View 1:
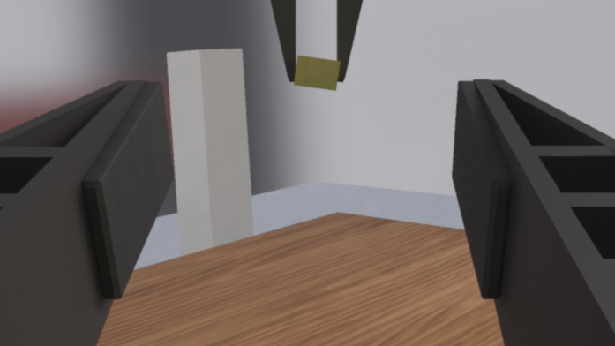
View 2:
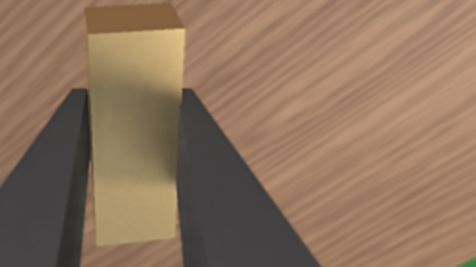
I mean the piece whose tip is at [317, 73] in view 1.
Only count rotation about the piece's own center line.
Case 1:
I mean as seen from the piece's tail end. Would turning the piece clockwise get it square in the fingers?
yes
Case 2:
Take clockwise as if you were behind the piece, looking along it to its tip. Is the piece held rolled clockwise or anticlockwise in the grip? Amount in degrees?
anticlockwise, 8°
